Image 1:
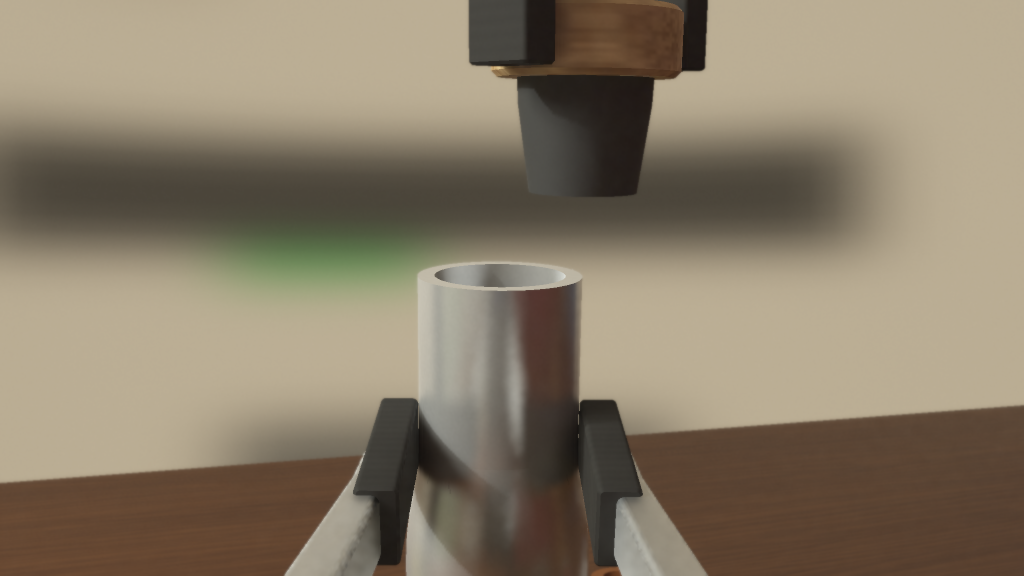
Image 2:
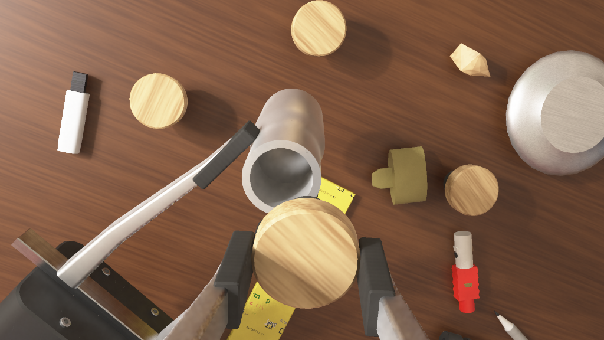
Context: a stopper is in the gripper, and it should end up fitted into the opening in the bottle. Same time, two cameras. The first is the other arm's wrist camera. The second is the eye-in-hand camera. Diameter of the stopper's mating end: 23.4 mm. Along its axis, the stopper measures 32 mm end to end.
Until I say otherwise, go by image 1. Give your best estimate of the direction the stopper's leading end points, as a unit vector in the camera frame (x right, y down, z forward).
[-0.01, 0.98, 0.19]

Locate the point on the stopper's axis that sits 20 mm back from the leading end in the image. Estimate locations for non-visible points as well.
(585, 76)

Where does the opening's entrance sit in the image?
(500, 274)

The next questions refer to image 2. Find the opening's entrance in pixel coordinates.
(281, 178)

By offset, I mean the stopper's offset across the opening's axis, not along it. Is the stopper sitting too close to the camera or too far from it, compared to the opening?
Too far

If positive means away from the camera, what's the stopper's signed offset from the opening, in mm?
+9.9 mm

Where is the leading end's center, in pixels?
(306, 221)

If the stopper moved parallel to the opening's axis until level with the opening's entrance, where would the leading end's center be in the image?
(307, 205)

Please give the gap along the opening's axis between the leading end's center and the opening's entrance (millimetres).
15.2

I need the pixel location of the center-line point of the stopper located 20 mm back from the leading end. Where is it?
(306, 245)

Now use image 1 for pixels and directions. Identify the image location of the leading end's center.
(582, 192)

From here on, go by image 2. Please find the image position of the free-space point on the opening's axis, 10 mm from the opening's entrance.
(279, 187)

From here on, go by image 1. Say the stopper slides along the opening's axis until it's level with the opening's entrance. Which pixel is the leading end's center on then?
(580, 276)

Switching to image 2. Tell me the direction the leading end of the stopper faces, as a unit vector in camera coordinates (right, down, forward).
[0.02, -0.29, 0.96]

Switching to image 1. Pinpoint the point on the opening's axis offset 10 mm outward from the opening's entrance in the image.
(500, 220)
